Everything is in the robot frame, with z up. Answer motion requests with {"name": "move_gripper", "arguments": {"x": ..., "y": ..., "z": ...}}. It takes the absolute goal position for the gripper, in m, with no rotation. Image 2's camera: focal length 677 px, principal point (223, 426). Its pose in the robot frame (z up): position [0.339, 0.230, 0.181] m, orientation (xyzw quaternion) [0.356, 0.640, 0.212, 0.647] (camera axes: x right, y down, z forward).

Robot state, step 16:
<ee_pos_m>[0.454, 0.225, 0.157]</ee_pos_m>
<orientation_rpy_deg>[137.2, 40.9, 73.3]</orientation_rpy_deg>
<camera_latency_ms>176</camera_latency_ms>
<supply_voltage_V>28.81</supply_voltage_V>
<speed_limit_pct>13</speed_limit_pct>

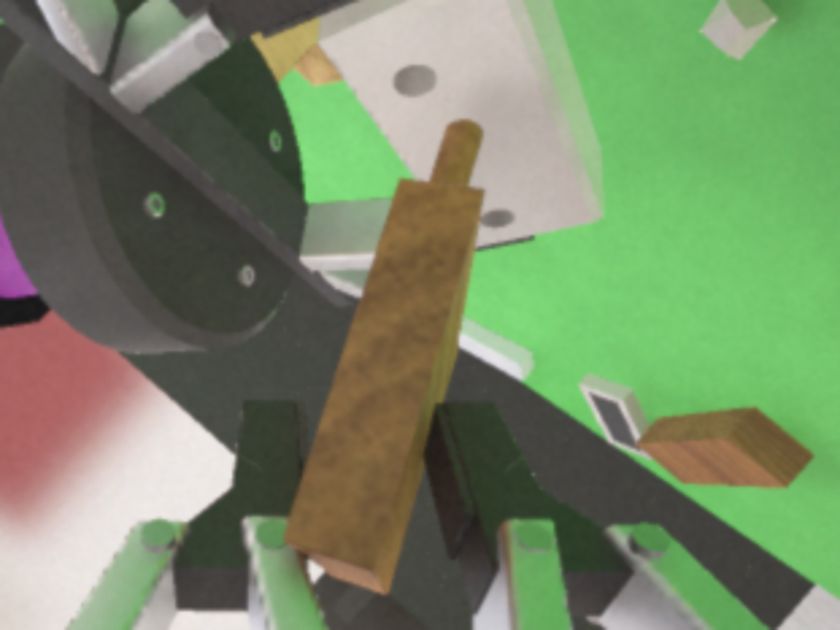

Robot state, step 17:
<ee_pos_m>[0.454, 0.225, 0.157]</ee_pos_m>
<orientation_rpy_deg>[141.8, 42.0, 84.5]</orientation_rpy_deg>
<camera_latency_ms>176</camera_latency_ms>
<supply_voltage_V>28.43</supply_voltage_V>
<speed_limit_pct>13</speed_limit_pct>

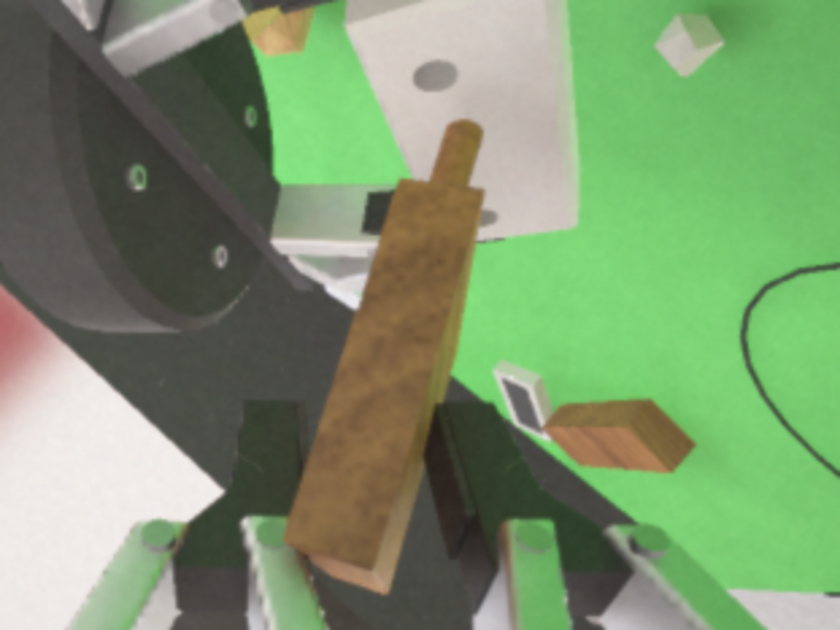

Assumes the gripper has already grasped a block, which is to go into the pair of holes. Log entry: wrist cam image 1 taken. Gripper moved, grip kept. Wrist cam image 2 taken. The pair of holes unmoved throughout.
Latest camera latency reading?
176 ms
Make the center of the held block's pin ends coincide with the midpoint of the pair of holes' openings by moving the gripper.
{"name": "move_gripper", "arguments": {"x": 0.455, "y": 0.219, "z": 0.148}}
